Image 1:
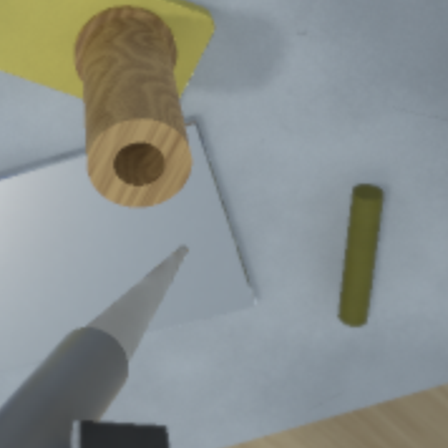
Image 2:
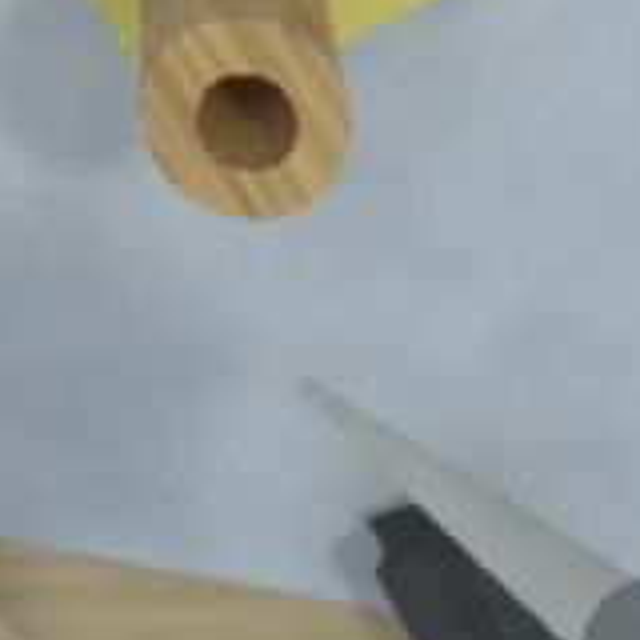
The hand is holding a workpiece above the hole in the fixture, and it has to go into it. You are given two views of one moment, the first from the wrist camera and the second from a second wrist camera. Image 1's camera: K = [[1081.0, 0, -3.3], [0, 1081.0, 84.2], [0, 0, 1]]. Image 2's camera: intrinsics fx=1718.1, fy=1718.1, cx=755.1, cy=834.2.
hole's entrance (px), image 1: (139, 164)
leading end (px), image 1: (183, 249)
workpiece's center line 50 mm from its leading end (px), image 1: (100, 353)
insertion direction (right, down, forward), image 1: [0.05, -0.47, 0.88]
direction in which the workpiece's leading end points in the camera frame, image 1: [0.39, -0.16, 0.91]
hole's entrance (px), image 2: (247, 123)
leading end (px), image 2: (306, 386)
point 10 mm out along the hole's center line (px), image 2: (252, 161)
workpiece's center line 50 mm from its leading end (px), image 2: (604, 614)
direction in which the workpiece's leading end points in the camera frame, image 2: [-0.66, -0.54, 0.53]
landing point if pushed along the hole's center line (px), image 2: (280, 199)
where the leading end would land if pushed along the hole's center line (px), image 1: (163, 132)

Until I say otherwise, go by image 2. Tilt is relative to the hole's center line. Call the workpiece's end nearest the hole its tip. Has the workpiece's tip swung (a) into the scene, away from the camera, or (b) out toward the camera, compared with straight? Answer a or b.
a

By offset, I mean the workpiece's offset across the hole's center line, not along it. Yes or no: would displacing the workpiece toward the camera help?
Yes

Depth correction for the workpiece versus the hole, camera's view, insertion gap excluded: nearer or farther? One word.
nearer

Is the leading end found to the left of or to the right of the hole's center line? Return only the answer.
right

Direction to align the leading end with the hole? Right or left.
left

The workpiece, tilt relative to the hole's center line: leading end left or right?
left

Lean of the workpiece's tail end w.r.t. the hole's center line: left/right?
right
